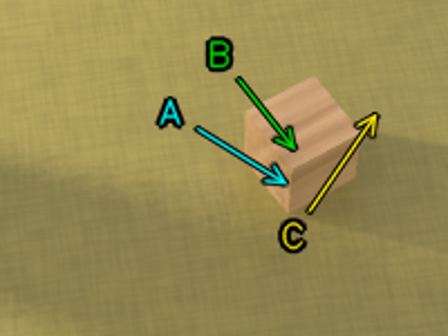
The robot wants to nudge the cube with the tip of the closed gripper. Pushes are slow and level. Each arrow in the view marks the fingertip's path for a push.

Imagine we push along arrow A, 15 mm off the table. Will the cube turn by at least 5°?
Yes

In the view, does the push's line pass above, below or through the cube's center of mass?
Below it

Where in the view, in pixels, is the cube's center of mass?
(301, 145)

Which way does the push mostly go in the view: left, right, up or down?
right
